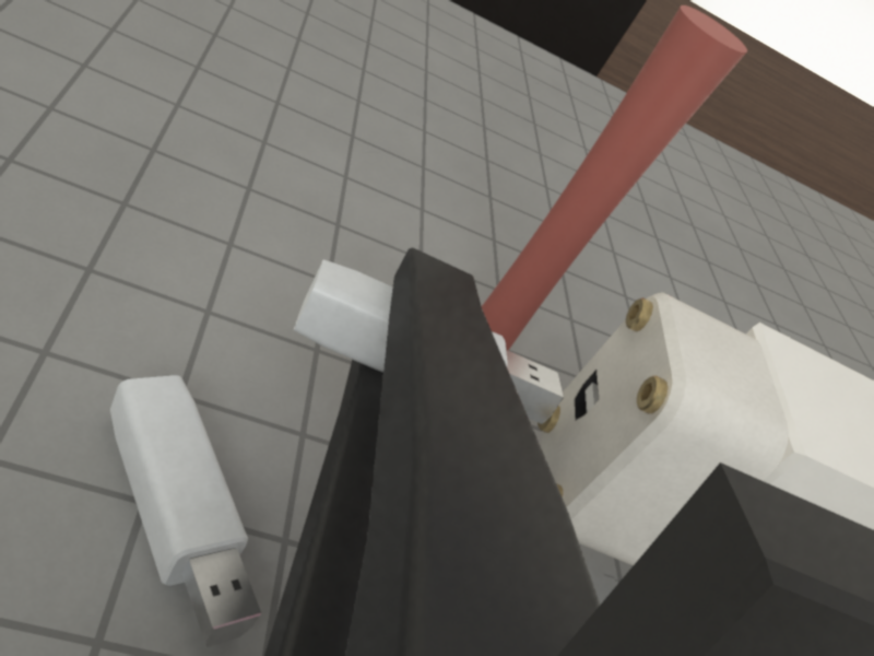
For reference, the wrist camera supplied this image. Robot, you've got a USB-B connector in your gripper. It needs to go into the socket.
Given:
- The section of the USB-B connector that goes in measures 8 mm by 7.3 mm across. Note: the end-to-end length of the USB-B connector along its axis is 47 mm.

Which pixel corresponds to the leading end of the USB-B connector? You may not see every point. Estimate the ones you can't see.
(551, 400)
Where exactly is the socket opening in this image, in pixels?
(586, 396)
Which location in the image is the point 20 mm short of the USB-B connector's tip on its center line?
(452, 357)
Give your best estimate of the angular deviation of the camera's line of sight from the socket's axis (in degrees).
66.2°
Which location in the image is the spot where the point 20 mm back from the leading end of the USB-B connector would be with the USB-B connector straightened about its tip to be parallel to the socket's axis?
(452, 355)
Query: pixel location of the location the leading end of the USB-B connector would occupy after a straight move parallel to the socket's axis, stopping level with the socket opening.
(577, 412)
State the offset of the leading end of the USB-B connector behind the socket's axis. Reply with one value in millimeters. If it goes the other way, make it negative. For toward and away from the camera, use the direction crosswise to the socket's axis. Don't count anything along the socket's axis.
0.8
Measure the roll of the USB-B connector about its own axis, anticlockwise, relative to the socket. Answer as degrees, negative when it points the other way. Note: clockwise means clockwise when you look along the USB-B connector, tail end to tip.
11.0
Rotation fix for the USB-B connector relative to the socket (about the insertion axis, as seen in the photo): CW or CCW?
CW
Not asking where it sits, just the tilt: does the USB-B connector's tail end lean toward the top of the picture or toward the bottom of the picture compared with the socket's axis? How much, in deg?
Down, 0.7°
